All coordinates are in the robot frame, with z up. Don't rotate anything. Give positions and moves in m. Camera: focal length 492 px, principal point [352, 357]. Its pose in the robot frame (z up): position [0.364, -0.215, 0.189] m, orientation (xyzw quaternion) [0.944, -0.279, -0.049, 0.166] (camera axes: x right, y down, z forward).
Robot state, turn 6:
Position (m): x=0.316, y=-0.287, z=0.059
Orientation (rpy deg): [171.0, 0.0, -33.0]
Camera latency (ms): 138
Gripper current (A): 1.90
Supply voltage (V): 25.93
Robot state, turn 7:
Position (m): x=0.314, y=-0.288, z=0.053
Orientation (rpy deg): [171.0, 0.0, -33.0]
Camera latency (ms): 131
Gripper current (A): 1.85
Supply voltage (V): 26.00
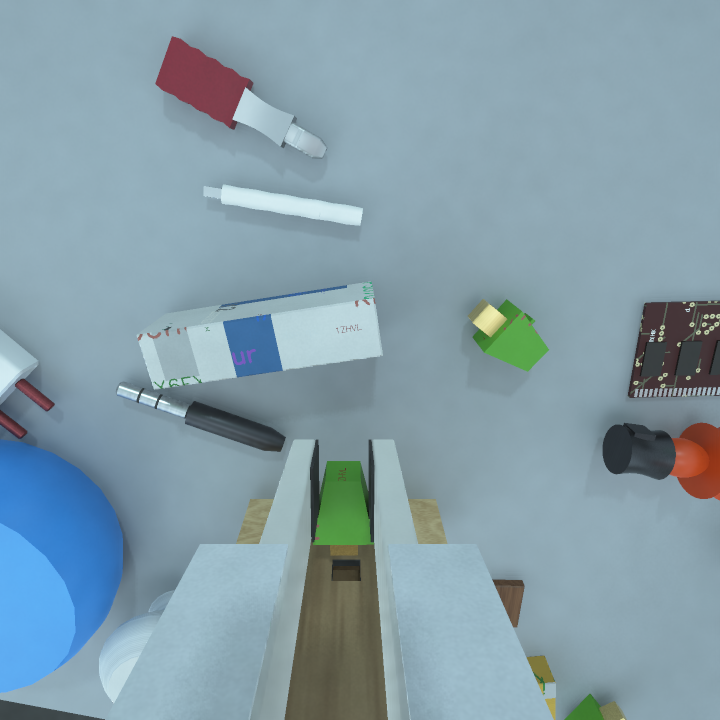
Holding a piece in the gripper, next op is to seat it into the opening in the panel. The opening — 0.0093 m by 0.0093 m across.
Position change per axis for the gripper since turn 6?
x=-0.002, y=-0.001, z=-0.006
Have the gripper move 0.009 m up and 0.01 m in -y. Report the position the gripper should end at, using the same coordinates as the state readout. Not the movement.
x=0.314, y=-0.298, z=0.062
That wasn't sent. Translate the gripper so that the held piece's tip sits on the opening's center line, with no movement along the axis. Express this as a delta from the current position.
x=0.000, y=0.000, z=0.000
